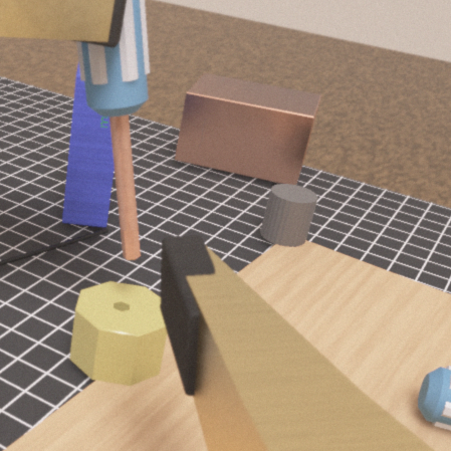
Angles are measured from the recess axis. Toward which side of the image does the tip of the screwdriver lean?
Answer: Right
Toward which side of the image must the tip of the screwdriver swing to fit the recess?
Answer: Left
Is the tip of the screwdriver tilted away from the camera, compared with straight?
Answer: No
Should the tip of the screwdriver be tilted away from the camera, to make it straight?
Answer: Yes
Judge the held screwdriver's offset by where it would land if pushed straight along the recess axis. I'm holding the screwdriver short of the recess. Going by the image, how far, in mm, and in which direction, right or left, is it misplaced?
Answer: 0.8 mm, right
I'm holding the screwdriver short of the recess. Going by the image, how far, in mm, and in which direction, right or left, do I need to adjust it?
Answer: 0.8 mm, left
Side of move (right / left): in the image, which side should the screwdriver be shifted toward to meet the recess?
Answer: Left
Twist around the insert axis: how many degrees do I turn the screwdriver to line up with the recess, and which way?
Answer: 21°, clockwise
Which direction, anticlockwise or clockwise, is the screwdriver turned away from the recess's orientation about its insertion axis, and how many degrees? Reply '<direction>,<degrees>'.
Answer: anticlockwise,21
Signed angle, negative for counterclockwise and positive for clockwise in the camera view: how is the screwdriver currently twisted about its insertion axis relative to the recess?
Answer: -21°
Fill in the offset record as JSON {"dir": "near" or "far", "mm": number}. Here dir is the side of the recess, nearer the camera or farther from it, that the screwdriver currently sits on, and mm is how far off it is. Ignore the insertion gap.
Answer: {"dir": "far", "mm": 1.0}
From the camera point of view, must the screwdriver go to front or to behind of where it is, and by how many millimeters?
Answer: To front, 1.0 mm
